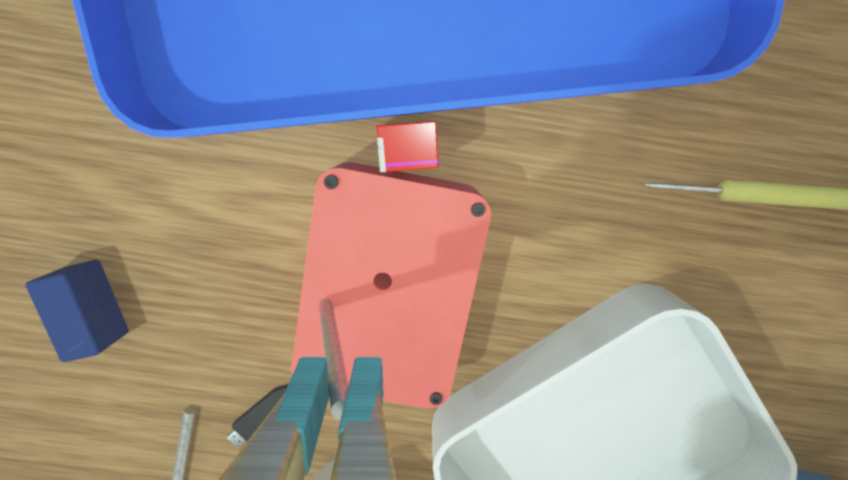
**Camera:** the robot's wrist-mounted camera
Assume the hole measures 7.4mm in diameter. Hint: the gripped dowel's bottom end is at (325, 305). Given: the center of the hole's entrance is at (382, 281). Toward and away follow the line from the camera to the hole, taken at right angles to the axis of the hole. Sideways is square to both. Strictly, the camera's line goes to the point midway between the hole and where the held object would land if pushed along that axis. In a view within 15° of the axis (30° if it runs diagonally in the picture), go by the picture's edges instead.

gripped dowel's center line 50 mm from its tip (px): (336, 372)
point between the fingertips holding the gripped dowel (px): (342, 376)
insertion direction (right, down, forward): [0.00, -0.25, 0.97]
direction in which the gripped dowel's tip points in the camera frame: [-0.26, -0.26, 0.93]
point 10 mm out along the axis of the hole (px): (380, 290)
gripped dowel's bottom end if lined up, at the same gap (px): (382, 283)
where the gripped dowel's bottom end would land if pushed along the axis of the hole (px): (326, 303)
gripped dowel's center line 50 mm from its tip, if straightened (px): (290, 371)
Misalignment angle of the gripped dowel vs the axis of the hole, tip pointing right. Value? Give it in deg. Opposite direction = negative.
-14
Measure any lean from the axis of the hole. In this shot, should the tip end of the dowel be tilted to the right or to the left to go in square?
It should be tilted to the right.
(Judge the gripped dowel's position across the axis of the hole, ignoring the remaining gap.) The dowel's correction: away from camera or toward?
Toward the camera.
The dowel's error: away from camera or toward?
Away from the camera.
